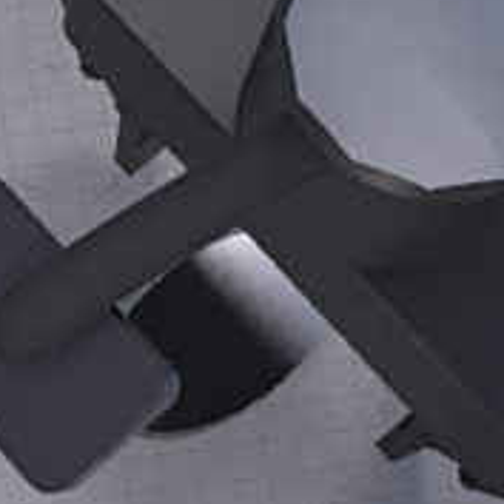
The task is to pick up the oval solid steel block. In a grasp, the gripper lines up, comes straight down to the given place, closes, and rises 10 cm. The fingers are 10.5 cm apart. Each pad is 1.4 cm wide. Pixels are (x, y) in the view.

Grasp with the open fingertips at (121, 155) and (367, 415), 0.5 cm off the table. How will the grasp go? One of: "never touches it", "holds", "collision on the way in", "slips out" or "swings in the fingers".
holds
